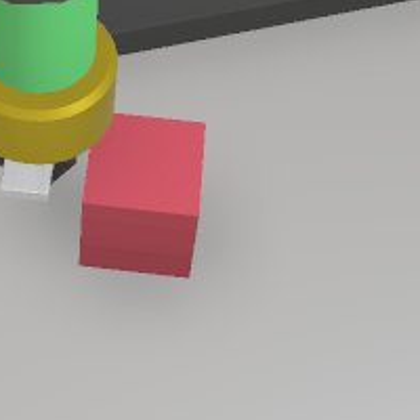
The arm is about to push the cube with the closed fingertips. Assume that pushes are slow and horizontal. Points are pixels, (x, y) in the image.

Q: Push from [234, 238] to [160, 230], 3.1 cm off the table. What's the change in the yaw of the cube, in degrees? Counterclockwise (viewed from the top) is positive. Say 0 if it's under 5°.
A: -20

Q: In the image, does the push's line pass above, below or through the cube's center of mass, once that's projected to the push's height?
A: Below it

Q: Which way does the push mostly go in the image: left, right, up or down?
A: left
